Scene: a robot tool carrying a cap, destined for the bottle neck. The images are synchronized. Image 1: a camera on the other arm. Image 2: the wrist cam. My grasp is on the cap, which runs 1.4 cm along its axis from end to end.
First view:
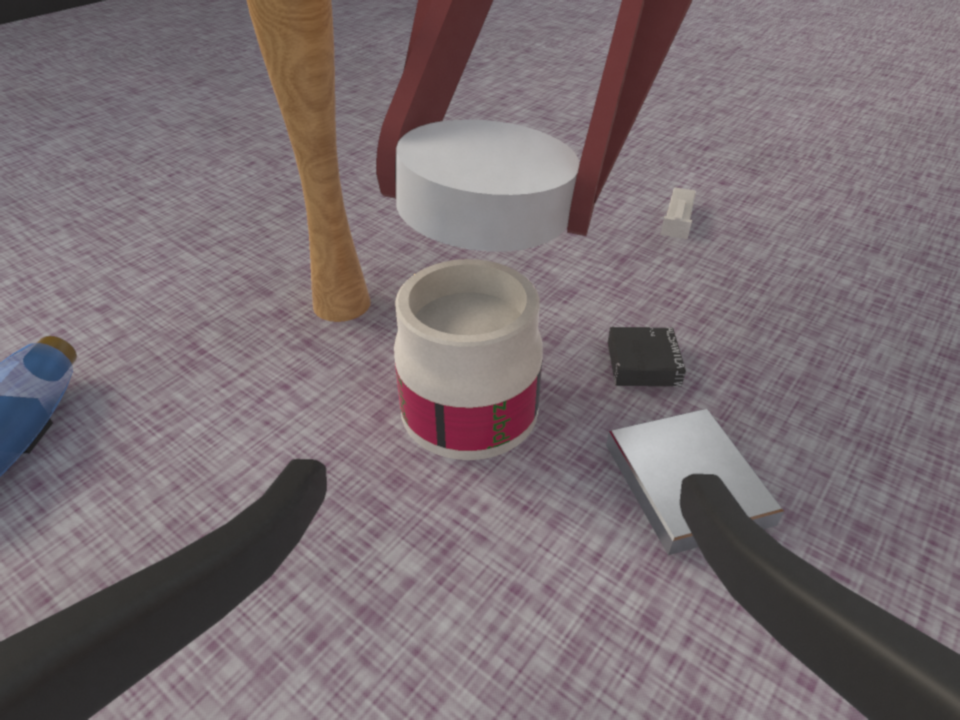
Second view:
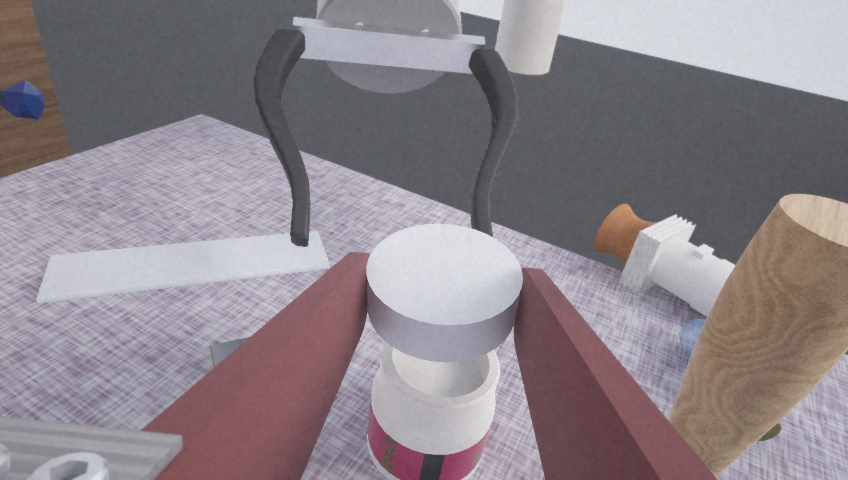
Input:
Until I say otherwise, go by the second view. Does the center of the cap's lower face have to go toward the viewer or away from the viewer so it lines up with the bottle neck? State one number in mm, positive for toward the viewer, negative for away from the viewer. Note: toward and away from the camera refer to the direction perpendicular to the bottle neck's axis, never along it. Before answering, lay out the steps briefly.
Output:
The second view: lower end at [441, 305], bottle neck at [441, 357]
The first view: lower end at [483, 207], bottle neck at [467, 297]
Let g be the gap along the axis, d the offset away from the second view's camera, and s the offset to the right in the second view
s ≈ -3.1 mm
In the second view it looks 14.8 mm out along the axis: 0.7 g + 0.71 d + 0.01 s = 14.8
In the first view it looks 22.3 mm out along the axis: 0.8 g - 0.56 d + 0.21 s = 22.3
Solving: g = 25.6 mm, d = -4.4 mm
=> -4.4
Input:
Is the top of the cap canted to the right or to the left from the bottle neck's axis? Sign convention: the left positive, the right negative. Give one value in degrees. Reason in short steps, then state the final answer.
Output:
Lower end at [441, 305]
10 mm back along its center line: [443, 279]
If it were straight, that would be at [446, 278]
The difference has a component of 2.5 px to the left
At about 3.54 px/mm, that's 2.5 / 3.54 = 0.7 mm
Its top leans asin(0.7 / 10) = 4° that way, so its lower end points to the right
=> 4
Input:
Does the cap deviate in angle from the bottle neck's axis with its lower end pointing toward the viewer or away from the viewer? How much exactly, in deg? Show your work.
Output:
Lower end at [441, 305]
10 mm back along its center line: [443, 279]
If it were straight, that would be at [446, 278]
The difference has a component of 1.4 px toward the viewer
At about 2.13 px/mm, that's 1.4 / 2.13 = 0.7 mm
Its top leans asin(0.7 / 10) = 4° that way, so its lower end points away from the viewer
=> Away, 4 degrees
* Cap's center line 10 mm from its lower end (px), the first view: [487, 169]
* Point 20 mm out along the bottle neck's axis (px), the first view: [466, 233]
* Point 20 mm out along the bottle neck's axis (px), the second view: [450, 311]
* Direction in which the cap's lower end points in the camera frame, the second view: [-0.04, 0.80, 0.60]
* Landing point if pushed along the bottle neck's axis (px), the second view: [430, 365]
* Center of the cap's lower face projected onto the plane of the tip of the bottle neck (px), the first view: [483, 290]
